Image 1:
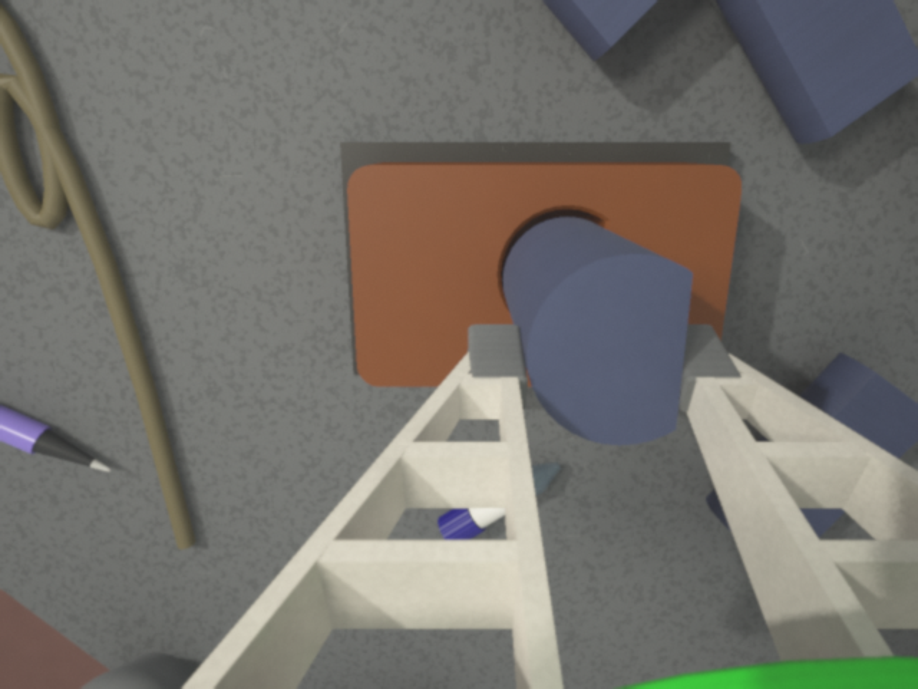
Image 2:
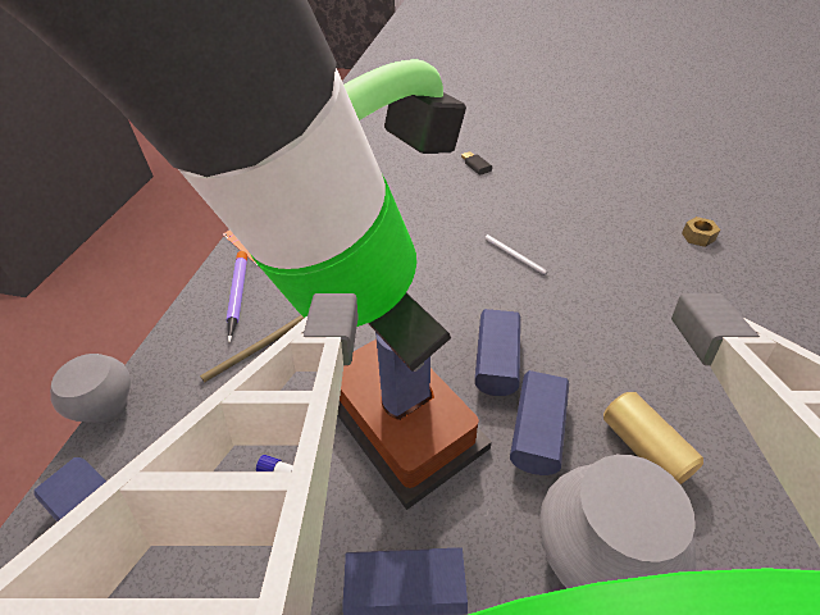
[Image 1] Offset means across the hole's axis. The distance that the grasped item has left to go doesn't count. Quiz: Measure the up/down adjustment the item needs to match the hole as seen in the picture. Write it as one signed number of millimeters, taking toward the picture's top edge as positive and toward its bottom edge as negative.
+1.1 mm

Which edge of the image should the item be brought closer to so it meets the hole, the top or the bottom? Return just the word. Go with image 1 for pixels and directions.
top
